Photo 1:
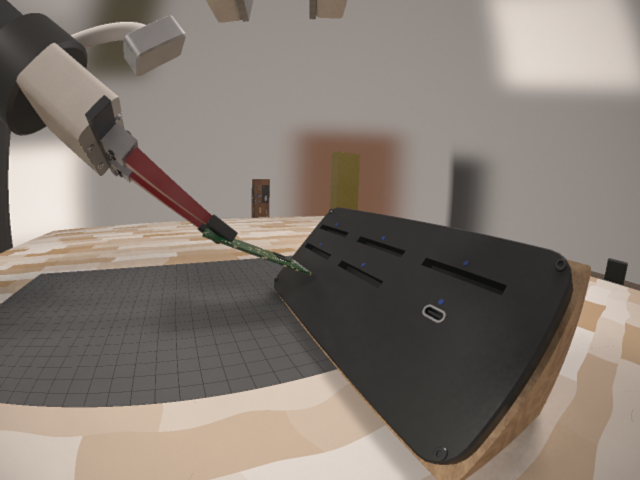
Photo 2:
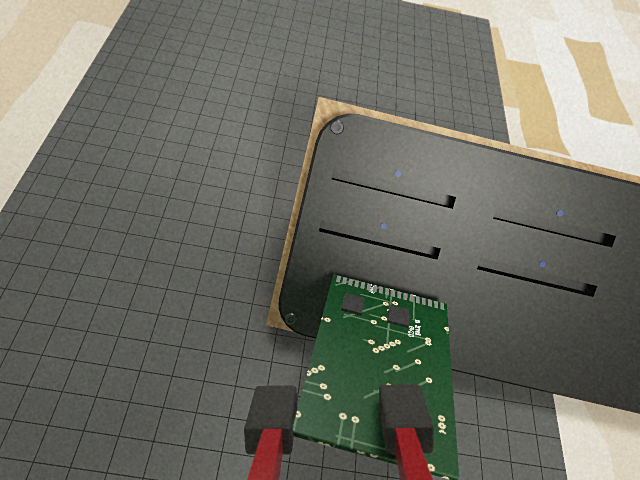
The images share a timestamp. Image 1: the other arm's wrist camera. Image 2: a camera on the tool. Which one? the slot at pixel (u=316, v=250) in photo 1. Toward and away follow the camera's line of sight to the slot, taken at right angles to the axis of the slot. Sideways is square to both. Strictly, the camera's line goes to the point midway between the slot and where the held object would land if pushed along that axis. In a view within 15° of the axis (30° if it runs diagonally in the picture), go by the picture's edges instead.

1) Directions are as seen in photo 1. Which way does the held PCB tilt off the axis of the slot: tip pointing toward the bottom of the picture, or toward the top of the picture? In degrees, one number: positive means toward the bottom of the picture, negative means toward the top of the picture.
-18.4
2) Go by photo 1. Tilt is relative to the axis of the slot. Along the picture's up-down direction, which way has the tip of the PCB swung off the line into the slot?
Upward
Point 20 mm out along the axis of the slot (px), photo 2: [386, 255]
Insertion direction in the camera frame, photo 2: [0.02, -0.22, 0.98]
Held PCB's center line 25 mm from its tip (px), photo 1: [265, 253]
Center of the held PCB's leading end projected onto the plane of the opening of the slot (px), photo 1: [306, 270]
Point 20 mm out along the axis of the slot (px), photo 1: [295, 231]
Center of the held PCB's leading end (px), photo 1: [301, 267]
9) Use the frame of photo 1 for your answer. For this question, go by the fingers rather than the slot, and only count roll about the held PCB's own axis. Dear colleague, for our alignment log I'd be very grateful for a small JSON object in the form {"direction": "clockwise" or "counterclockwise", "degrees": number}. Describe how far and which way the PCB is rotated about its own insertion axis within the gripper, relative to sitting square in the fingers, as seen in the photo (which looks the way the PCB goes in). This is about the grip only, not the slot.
{"direction": "clockwise", "degrees": 13.1}
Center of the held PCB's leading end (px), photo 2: [389, 290]
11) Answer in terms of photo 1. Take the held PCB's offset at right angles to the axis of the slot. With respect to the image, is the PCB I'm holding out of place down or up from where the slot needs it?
down
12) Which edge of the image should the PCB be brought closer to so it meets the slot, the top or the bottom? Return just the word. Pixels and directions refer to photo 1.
top
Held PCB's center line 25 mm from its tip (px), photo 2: [384, 340]
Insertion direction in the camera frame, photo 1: [0.69, 0.60, 0.42]
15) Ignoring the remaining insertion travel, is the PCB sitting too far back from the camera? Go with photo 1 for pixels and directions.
No.
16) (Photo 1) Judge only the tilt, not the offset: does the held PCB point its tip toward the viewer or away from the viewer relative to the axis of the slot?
Toward
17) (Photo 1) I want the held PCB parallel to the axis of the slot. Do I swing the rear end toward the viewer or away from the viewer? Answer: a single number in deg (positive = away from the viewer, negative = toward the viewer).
-3.6
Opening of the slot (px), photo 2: [379, 239]
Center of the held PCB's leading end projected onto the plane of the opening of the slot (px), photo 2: [387, 286]
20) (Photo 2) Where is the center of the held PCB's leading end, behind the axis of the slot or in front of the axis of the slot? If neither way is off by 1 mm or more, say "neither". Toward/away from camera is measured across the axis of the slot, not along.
Behind
